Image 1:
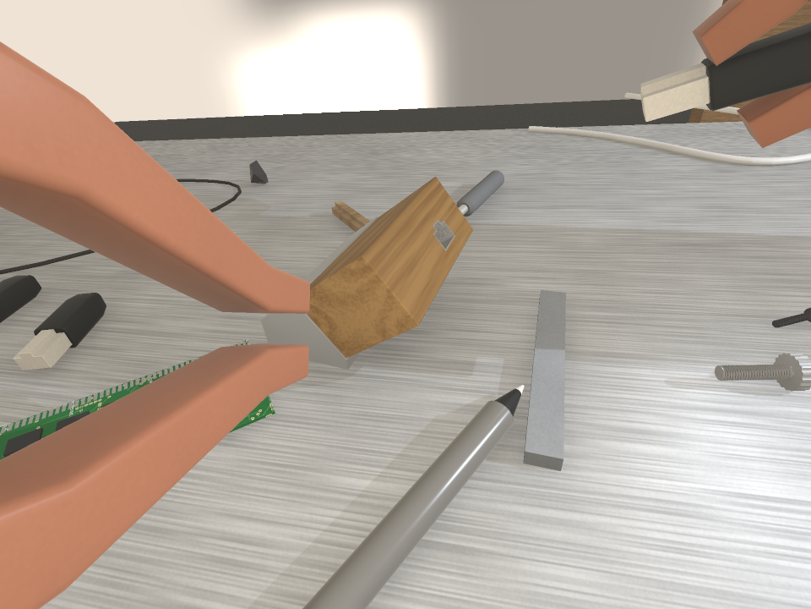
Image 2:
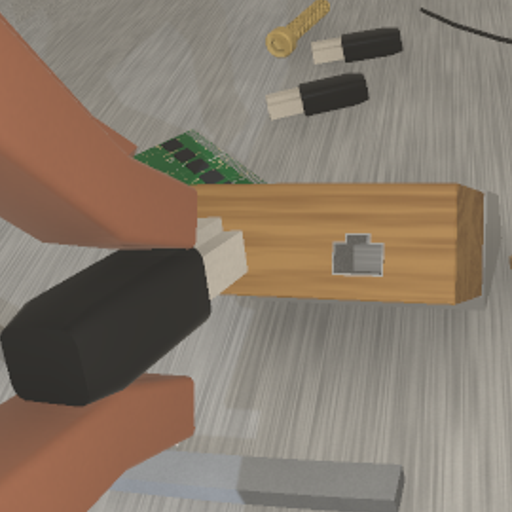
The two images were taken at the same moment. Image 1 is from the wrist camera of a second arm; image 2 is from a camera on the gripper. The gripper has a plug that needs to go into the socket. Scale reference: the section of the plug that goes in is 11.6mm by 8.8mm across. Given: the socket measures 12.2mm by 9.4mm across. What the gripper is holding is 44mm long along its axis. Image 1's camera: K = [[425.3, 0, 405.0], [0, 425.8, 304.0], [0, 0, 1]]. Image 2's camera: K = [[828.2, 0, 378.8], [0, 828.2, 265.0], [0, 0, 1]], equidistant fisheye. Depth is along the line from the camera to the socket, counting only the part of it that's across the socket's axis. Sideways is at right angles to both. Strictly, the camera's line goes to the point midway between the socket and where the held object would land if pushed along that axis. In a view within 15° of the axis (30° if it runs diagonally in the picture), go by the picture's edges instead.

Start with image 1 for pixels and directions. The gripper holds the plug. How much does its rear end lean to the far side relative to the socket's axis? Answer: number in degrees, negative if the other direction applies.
4

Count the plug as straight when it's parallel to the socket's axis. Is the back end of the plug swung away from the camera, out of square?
Yes

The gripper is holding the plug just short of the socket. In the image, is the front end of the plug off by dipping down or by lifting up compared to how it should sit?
up
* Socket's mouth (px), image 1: [444, 235]
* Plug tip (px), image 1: [642, 105]
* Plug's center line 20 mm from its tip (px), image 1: [728, 78]
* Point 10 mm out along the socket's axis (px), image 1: [464, 223]
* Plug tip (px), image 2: [212, 250]
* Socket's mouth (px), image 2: [357, 259]
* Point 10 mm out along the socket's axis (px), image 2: [344, 259]
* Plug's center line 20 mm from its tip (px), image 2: [147, 295]
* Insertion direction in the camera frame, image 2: [0.29, -0.02, 0.96]
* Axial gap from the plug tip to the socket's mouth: 76.3 mm
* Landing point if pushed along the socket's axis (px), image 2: [363, 248]
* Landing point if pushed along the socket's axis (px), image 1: [441, 228]

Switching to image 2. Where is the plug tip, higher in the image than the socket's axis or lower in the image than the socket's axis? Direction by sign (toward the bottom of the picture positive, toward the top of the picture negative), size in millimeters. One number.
-2.6

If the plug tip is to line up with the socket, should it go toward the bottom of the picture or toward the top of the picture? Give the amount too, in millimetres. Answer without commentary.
2.6 mm down

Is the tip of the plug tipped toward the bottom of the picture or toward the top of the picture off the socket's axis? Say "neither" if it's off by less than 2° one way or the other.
Up

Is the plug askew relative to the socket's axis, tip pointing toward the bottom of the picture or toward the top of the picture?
Up
